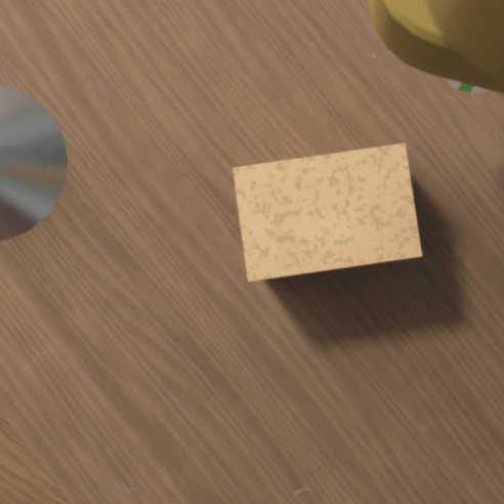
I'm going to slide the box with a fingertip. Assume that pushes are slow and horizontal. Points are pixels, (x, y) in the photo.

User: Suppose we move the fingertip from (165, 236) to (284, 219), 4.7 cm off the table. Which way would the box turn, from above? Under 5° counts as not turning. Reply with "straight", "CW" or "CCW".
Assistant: straight
